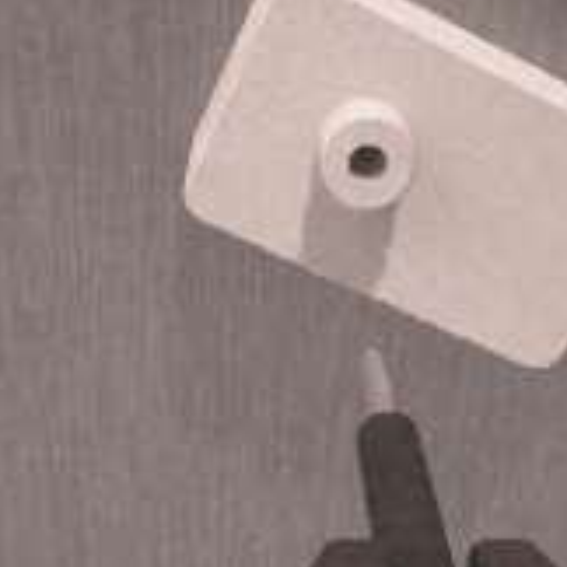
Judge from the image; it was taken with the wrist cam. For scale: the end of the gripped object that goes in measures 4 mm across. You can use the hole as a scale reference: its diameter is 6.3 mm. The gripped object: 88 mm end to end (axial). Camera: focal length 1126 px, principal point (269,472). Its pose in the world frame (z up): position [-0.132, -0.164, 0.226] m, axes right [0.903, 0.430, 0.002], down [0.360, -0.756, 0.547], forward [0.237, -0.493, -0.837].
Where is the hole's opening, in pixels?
(367,164)
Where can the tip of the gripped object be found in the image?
(368,347)
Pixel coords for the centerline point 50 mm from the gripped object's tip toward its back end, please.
(400,498)
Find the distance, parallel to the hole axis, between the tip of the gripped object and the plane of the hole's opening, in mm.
3.6 mm
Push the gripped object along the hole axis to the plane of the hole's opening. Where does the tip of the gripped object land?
(366,338)
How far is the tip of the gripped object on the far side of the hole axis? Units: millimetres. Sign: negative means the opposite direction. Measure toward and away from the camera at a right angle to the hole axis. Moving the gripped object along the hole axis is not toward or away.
29.8
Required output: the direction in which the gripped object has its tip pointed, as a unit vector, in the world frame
[0.02, -0.06, -1.00]
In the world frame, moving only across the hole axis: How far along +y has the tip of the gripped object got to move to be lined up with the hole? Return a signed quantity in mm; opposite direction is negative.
26.8
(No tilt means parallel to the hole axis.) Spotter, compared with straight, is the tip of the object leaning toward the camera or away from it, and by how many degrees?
Away from the camera, 4°
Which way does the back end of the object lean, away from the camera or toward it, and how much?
Toward the camera, 4 degrees.
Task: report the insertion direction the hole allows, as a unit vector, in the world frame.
[0.00, 0.00, -1.00]
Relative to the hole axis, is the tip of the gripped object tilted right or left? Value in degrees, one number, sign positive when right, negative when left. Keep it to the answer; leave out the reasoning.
-1
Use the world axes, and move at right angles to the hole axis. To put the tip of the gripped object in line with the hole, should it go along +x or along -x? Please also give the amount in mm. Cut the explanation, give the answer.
-x, 14.2 mm
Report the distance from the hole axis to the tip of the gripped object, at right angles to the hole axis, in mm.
30.3 mm
